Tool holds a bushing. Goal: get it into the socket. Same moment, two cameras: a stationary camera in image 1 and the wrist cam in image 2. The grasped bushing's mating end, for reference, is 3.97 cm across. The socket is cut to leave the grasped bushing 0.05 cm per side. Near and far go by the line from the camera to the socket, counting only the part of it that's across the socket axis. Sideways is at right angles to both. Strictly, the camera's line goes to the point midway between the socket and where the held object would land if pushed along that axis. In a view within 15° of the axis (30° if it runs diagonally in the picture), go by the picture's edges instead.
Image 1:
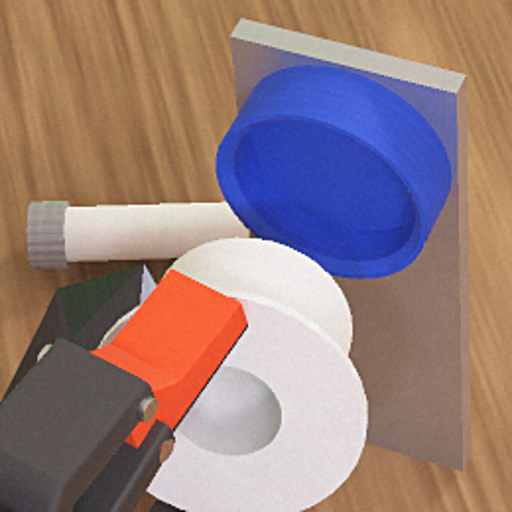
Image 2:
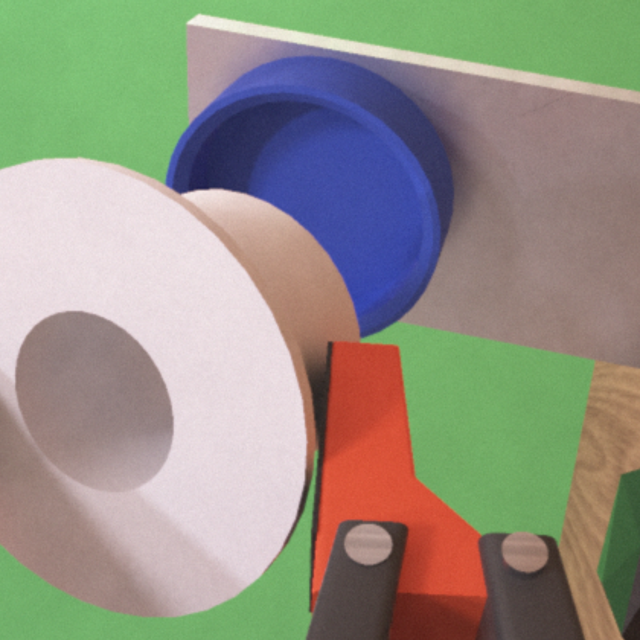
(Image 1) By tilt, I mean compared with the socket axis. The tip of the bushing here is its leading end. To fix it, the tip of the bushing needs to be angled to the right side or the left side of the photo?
It needs to be angled to the right side.

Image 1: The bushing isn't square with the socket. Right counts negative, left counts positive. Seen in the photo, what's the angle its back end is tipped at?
-7°

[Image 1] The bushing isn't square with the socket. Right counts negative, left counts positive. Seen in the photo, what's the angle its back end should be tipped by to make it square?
7°

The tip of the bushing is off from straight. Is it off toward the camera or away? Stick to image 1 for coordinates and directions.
away

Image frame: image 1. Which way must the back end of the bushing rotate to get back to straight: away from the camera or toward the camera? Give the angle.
Away from the camera, 17°
